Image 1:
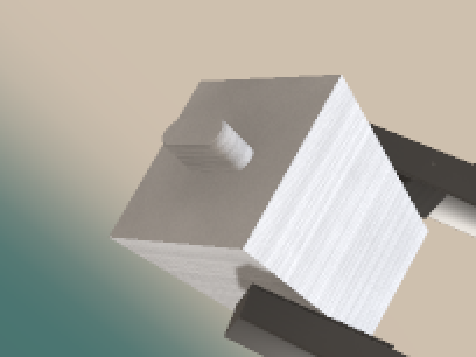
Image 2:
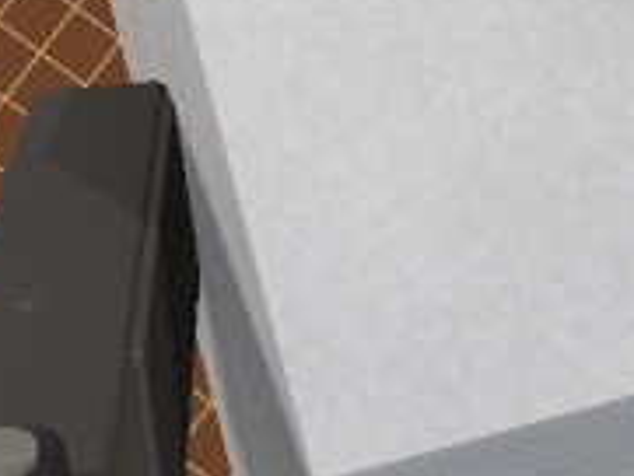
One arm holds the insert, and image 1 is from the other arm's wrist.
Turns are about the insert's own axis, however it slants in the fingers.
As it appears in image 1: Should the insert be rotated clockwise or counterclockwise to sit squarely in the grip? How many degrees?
11° counterclockwise
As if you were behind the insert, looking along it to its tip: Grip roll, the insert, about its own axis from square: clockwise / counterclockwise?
counterclockwise
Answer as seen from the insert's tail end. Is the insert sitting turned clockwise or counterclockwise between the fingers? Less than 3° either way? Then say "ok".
counterclockwise
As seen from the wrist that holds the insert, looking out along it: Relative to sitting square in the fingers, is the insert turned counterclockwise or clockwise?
counterclockwise
